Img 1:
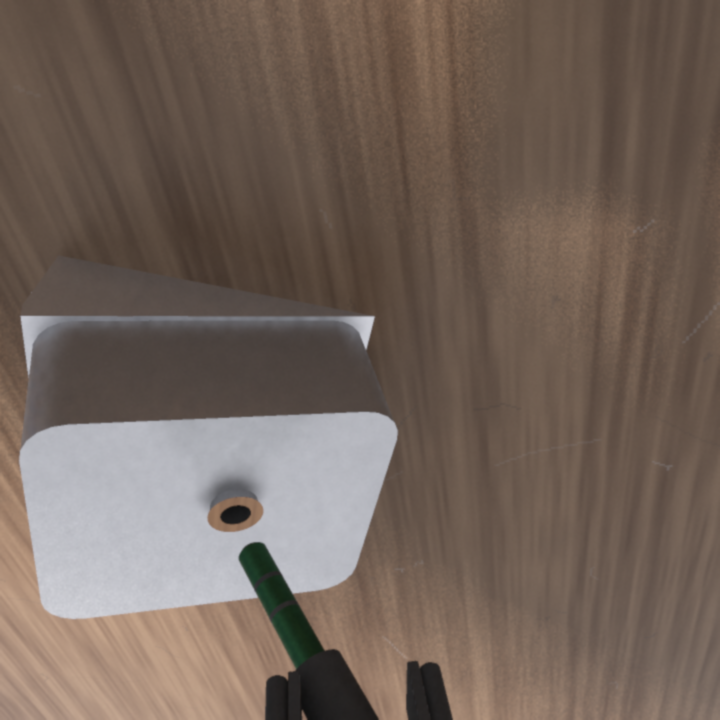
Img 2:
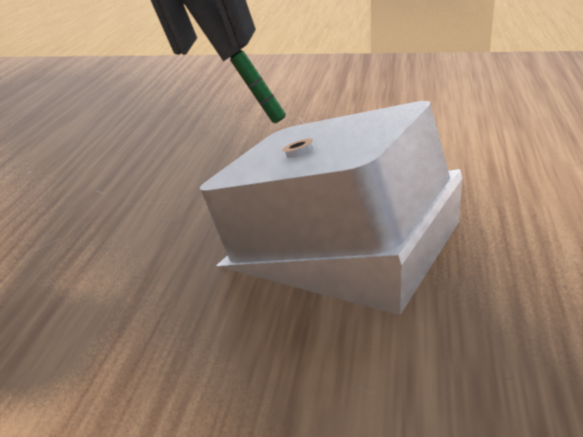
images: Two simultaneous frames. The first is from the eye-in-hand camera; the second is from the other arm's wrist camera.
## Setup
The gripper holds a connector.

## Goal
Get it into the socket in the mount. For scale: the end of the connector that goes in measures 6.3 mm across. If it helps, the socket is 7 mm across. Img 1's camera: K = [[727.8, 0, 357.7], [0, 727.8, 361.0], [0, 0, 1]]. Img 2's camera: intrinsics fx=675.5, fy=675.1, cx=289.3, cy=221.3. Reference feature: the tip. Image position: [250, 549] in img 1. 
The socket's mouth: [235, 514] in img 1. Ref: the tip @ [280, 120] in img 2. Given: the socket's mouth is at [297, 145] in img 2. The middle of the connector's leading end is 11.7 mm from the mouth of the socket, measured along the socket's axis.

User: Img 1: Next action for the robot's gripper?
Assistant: Tilt the connector's back end 15.9 degrees left, pivoting on its tip. Shift the connector 2.0 mm left and 2.8 mm to the far side. Then slide it straight in.
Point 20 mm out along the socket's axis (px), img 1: [247, 592]
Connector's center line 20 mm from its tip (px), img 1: [291, 625]
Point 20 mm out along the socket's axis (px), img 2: [280, 96]
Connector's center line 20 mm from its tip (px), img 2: [250, 76]
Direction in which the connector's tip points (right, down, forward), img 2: [0.56, 0.80, 0.22]
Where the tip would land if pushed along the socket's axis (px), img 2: [290, 148]
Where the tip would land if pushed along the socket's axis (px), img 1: [243, 505]
